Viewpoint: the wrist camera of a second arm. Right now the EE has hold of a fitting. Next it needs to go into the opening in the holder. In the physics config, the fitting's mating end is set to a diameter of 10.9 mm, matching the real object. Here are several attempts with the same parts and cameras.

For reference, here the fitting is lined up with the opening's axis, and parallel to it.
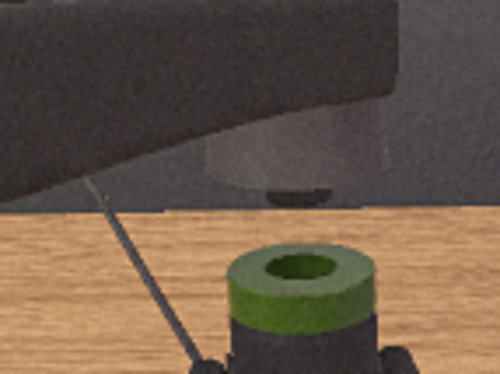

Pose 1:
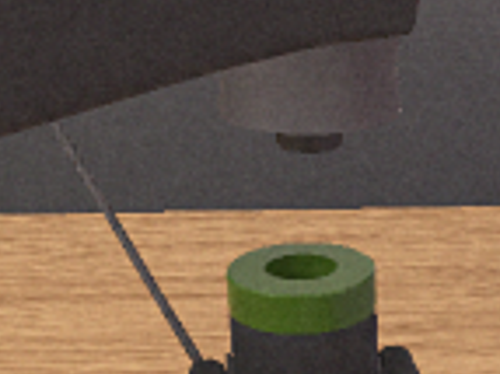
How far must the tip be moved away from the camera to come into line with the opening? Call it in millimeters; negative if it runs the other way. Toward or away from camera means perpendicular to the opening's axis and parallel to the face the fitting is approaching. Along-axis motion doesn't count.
-4.8
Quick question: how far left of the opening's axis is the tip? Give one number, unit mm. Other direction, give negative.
-2.1
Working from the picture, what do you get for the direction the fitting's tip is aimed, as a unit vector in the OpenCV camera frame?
[0.00, 0.88, 0.47]

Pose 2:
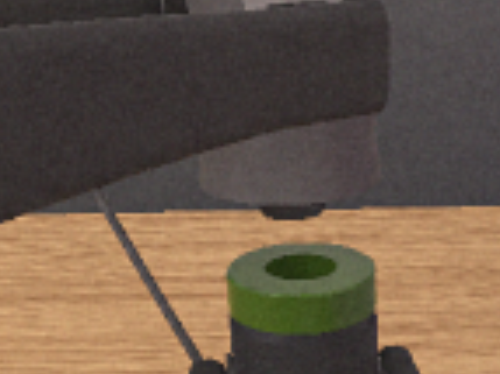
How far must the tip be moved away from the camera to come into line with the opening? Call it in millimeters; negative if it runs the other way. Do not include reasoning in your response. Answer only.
-1.2
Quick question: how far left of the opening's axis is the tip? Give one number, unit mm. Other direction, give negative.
+1.1
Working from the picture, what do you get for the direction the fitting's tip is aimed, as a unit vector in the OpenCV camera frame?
[0.03, 0.90, 0.44]

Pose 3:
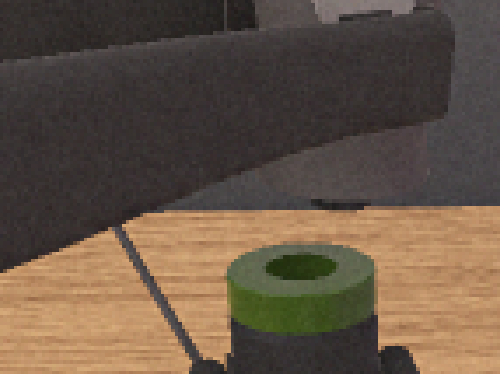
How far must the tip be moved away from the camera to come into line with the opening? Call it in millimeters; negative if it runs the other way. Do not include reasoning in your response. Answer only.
-7.7
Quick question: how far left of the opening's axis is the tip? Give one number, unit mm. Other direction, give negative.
-6.9
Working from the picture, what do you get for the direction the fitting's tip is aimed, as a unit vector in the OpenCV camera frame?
[-0.02, 0.86, 0.50]

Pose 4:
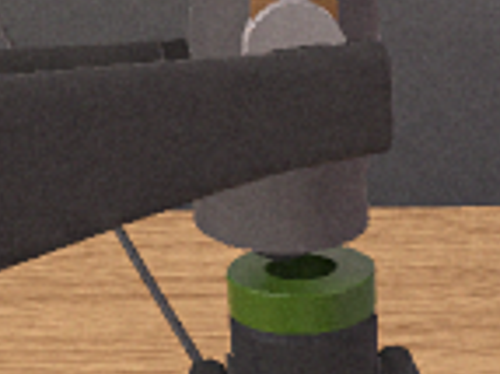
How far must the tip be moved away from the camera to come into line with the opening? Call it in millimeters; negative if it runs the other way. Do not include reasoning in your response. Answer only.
-3.8
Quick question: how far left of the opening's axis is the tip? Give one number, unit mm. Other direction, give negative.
+3.3
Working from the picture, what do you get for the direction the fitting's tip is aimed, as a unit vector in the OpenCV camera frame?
[-0.03, 0.86, 0.52]

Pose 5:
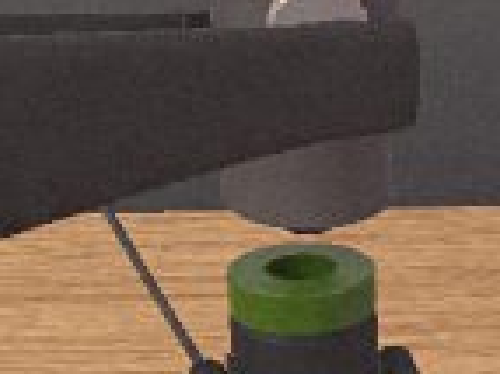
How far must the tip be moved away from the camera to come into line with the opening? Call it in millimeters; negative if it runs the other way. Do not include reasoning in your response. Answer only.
-8.3
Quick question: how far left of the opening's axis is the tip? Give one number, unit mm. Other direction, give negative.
-1.4
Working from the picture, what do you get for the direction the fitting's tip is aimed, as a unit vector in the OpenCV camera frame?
[0.00, 0.83, 0.55]

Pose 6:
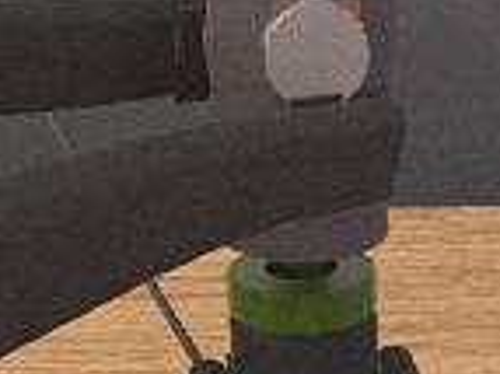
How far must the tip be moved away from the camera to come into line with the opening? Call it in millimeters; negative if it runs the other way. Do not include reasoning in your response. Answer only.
+1.7
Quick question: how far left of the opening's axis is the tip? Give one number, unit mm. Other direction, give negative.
+0.5
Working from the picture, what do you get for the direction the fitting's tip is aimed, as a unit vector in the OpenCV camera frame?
[-0.04, 0.86, 0.52]

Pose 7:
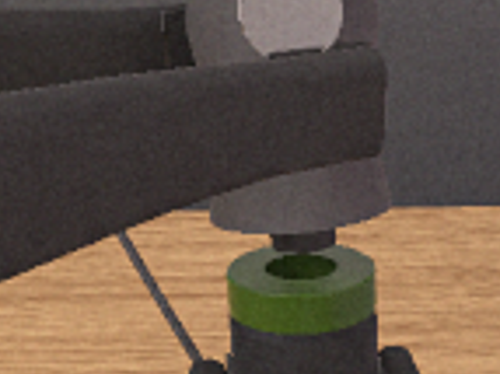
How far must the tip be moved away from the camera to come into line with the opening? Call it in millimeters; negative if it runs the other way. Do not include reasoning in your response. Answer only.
+1.8
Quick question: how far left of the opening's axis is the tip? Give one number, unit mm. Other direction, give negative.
-0.6
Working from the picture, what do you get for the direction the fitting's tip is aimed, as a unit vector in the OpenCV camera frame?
[0.09, 0.93, 0.36]
